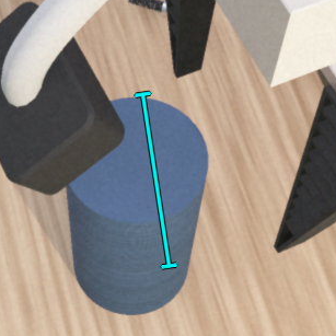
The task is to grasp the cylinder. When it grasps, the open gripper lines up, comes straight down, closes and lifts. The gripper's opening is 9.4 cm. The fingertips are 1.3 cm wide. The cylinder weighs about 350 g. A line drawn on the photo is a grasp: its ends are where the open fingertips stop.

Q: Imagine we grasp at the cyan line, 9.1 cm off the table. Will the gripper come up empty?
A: No.
